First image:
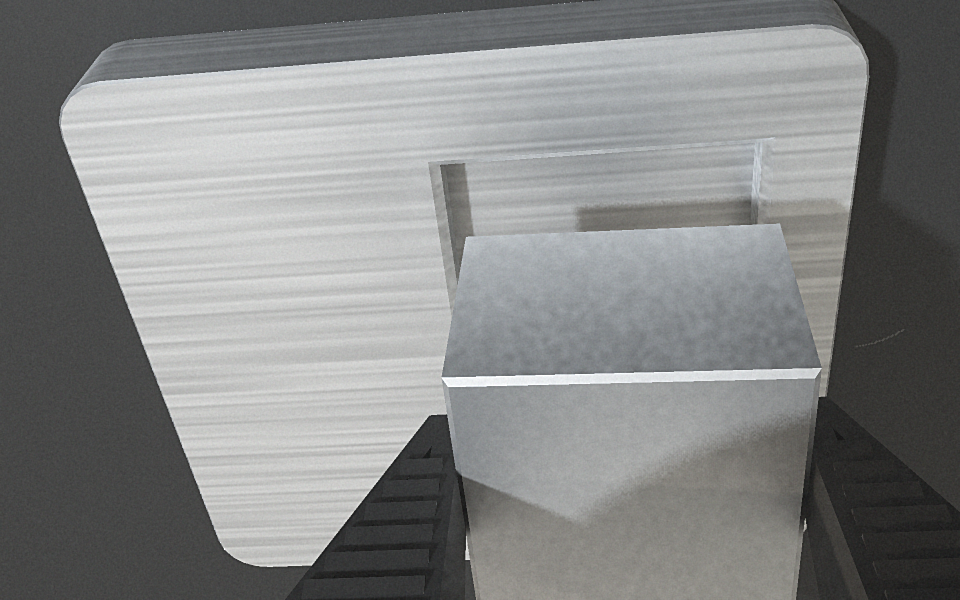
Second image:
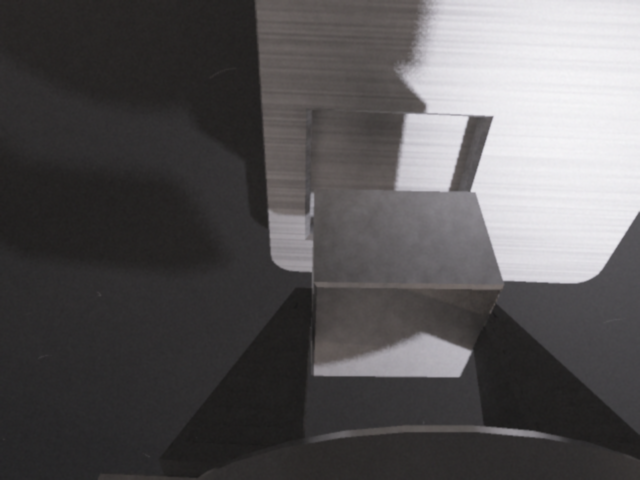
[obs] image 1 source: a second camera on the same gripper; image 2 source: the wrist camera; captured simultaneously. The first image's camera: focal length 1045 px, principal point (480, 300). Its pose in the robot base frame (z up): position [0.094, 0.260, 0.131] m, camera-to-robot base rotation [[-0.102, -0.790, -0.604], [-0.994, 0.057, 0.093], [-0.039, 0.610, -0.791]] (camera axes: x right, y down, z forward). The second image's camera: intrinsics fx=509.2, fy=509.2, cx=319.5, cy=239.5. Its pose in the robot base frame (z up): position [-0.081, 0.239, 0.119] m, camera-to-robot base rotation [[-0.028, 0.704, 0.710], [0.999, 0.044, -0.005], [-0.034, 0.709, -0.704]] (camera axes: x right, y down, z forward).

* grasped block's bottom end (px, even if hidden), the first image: (623, 349)
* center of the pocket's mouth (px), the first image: (604, 287)
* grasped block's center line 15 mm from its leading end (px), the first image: (627, 431)
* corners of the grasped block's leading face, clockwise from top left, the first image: (472, 238), (772, 225), (757, 447), (498, 452)
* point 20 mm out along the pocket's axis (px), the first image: (613, 383)
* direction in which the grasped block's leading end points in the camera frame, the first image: [0.08, -0.58, 0.81]
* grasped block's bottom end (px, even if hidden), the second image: (385, 242)
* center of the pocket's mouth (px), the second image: (388, 185)
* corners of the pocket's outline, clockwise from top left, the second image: (311, 112), (487, 120), (450, 243), (309, 237)
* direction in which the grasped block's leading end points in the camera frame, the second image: [0.00, -0.74, 0.67]
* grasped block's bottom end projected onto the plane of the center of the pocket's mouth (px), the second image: (381, 195)
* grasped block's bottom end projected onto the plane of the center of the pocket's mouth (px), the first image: (614, 265)

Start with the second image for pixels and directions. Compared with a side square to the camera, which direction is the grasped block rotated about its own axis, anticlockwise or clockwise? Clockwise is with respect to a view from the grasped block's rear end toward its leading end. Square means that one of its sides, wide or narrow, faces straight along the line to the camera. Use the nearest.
clockwise

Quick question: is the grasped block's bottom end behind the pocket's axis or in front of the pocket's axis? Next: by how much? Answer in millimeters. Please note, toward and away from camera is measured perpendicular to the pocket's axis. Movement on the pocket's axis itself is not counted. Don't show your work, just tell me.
3.4 mm behind

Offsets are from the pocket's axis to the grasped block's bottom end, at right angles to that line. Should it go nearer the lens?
Yes

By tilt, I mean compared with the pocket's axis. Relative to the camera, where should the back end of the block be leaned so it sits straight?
Toward the camera

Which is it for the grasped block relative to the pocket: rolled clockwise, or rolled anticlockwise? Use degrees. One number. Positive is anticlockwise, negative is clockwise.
0

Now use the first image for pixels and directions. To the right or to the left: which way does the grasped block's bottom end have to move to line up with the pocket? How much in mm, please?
1.6 mm left

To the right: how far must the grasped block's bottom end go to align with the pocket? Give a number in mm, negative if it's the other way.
-1.6
